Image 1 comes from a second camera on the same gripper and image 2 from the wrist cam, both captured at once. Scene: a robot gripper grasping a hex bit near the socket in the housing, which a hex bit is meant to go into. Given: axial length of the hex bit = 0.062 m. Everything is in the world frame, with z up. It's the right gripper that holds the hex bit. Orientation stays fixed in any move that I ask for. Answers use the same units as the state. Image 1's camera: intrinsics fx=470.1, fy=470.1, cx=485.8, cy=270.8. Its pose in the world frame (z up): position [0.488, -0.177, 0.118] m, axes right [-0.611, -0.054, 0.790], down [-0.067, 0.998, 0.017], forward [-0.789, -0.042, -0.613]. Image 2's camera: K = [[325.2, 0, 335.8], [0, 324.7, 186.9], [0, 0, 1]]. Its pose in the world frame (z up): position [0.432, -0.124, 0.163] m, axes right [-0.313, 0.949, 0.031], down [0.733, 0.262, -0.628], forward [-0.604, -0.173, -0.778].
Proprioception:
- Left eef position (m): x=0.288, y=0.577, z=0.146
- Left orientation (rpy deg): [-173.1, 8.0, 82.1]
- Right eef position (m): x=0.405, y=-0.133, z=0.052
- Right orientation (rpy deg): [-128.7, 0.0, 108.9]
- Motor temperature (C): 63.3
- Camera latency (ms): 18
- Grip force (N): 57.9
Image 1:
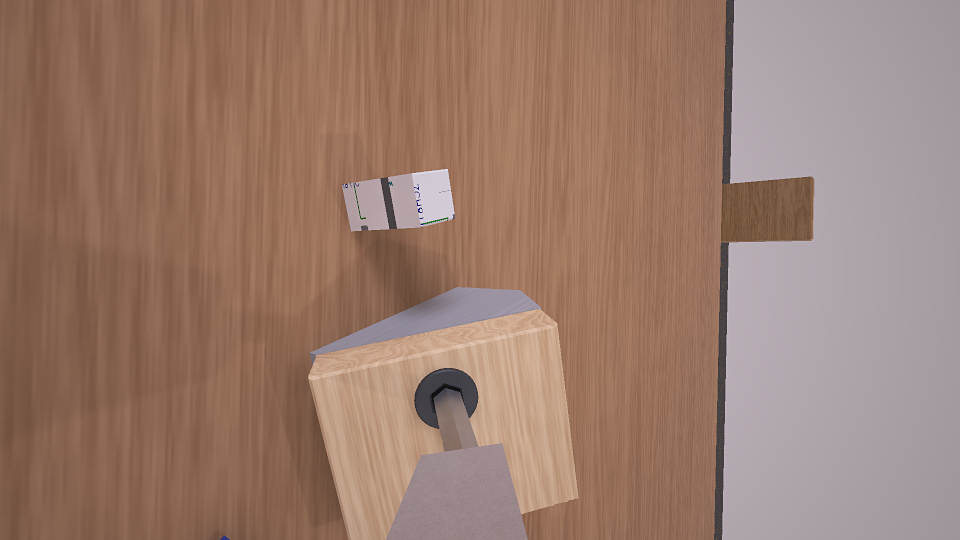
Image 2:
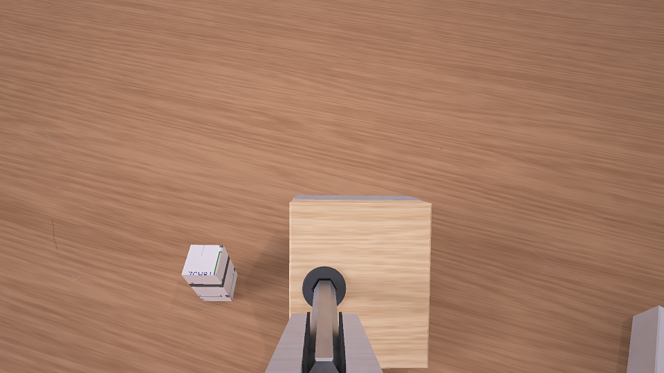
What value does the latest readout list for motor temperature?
63.3 C

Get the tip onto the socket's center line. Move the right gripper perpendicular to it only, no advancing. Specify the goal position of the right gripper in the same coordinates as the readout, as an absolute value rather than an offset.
x=0.405, y=-0.133, z=0.052
